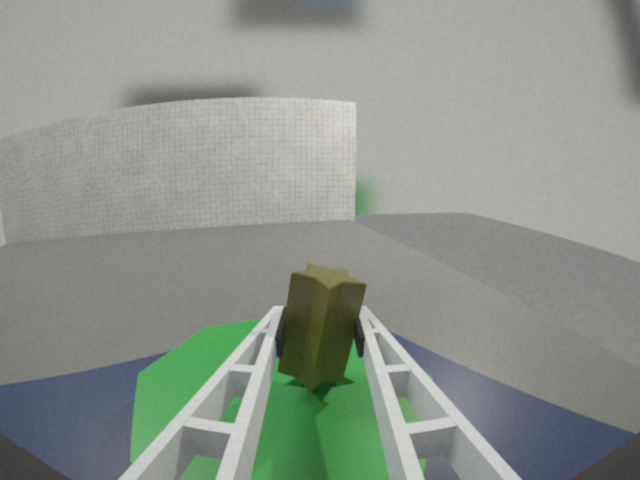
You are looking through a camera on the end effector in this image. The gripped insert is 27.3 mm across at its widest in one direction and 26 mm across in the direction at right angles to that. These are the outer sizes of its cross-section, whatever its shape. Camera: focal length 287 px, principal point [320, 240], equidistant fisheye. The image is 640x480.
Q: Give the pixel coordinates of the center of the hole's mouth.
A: [319, 376]
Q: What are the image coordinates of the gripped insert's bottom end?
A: [310, 371]
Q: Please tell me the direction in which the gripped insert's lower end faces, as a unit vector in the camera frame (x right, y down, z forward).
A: [-0.17, 0.97, 0.19]
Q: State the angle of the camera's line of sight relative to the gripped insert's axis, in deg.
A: 52.7°
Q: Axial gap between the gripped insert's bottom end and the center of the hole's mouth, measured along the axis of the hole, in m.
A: 0.009 m
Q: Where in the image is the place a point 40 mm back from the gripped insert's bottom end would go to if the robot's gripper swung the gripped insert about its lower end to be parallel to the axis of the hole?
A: [308, 287]
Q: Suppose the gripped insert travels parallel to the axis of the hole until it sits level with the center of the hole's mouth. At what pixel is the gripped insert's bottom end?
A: [310, 386]
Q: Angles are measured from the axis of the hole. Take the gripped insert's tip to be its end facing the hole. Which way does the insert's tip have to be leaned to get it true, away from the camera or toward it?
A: Away
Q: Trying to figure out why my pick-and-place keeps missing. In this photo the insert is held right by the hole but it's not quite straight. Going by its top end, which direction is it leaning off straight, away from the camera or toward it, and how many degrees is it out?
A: Away from the camera, 2.4°
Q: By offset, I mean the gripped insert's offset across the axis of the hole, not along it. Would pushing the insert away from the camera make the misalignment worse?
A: No
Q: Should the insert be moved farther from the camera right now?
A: Yes
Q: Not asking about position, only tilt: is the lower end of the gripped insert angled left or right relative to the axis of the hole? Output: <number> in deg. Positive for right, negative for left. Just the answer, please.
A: -9.6
